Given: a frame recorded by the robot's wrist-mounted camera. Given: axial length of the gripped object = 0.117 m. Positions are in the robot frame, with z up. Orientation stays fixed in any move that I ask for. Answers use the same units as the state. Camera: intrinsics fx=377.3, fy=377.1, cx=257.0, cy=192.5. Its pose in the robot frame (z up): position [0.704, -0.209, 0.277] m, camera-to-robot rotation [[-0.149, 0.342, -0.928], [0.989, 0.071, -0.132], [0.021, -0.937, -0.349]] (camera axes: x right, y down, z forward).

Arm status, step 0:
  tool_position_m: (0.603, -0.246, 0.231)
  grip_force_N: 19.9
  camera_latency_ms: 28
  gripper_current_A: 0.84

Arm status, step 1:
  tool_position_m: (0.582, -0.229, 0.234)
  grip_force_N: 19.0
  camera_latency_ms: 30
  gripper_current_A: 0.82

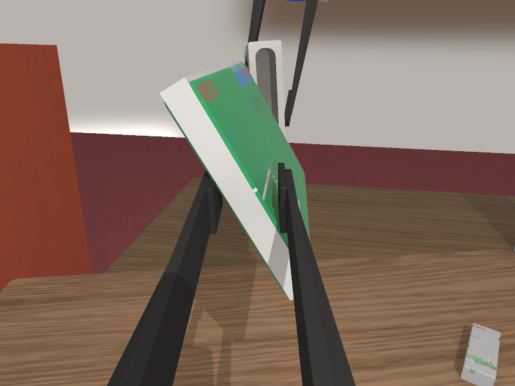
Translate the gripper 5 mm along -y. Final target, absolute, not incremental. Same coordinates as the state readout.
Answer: (0.582, -0.234, 0.234)
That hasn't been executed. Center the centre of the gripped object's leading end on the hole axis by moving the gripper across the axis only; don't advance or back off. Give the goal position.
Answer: (0.582, -0.228, 0.237)
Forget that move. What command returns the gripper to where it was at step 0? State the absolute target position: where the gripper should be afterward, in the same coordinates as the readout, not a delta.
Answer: (0.603, -0.246, 0.231)
